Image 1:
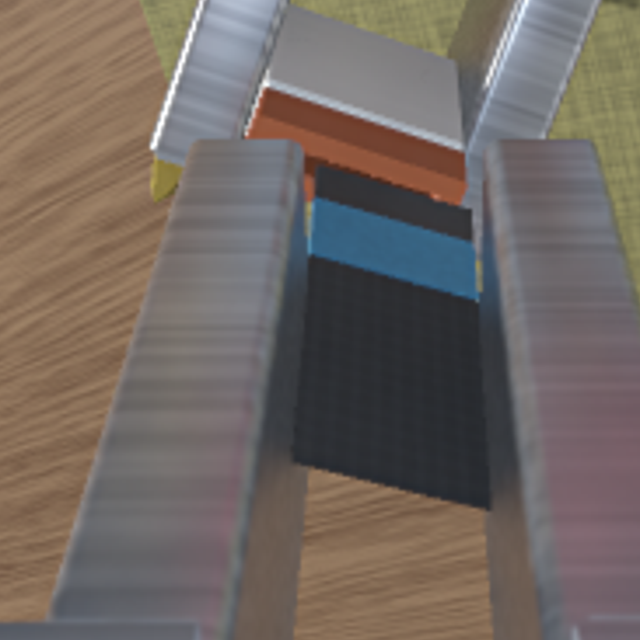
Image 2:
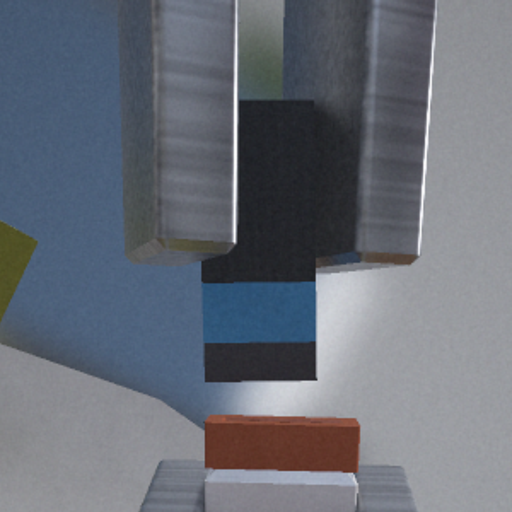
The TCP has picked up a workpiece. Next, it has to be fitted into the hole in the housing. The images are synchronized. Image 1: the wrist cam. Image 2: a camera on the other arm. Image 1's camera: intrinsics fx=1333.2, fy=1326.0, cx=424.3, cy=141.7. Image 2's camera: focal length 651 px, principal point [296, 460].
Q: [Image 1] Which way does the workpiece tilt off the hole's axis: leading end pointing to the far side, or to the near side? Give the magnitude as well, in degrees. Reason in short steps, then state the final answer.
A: Leading end at [393, 191]
20 mm back along its center line: [393, 387]
If it were straight, that would be at [391, 360]
The difference has a component of 28.1 px to the far side
At about 13.78 px/mm, that's 28.1 / 13.78 = 2.0 mm
Its back end leans asin(2.0 / 20) = 6° that way, so its leading end points to the near side
Answer: 6° to the near side
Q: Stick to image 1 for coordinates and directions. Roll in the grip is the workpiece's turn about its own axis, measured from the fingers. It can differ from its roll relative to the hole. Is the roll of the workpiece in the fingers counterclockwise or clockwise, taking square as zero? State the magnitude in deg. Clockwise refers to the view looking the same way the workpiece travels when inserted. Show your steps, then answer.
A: Across its leading end, its midline runs from [316, 168] to [469, 213]
Square in the fingers, that would run from [311, 191] to [475, 190]
So it's rolled about 20° clockwise
Answer: 20° clockwise
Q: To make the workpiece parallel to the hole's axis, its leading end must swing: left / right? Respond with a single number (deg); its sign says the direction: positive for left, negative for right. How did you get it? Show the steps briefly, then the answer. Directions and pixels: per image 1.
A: Leading end at [393, 191]
20 mm back along its center line: [393, 387]
If it were straight, that would be at [391, 360]
The difference has a component of 3.9 px right
At about 17.16 px/mm, that's 3.9 / 17.16 = 0.2 mm
Its back end leans asin(0.2 / 20) = 1° that way, so its leading end points left
Answer: -1
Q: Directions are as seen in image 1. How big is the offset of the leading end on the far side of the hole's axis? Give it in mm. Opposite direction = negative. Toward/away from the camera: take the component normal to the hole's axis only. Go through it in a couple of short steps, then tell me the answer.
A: Image 1: leading end at [393, 191], hole at [352, 181]
Image 2: leading end at [261, 381], hole at [282, 420]
Let g be the gap along the axis, d the offset away from image 1's camera, and s the offset to the right in image 1
s ≈ 3.1 mm
In image 1 it looks 0.5 mm out along the axis: 0.49 g + 0.87 d - 0.03 s = 0.5
In image 2 it looks 4.0 mm out along the axis: 0.99 g + 0.16 d - 0.05 s = 4.0
Solving: g = 4.5 mm, d = -1.9 mm
Answer: -1.9
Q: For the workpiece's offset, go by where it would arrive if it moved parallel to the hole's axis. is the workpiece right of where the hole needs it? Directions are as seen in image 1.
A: yes
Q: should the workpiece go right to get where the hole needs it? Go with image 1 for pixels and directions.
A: no
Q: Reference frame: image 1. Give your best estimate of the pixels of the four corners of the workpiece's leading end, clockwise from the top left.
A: [317, 163], [471, 209], [467, 217], [314, 172]
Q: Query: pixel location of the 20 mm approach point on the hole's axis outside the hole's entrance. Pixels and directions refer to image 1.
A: [341, 338]
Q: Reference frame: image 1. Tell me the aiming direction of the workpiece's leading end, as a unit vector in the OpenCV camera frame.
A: [-0.02, -0.55, 0.84]
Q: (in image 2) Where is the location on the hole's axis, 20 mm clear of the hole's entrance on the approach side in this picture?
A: [287, 228]
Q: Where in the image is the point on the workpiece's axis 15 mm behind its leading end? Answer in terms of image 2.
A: [258, 232]
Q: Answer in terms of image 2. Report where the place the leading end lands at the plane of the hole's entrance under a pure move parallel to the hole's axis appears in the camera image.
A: [260, 423]
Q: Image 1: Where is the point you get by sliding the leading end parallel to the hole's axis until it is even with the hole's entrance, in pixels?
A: [394, 161]
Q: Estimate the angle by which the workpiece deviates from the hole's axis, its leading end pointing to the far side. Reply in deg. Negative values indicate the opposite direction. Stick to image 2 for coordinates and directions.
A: -5
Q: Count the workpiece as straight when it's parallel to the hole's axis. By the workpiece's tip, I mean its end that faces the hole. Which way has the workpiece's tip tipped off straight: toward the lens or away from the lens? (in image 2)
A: Toward the lens, by 5°.
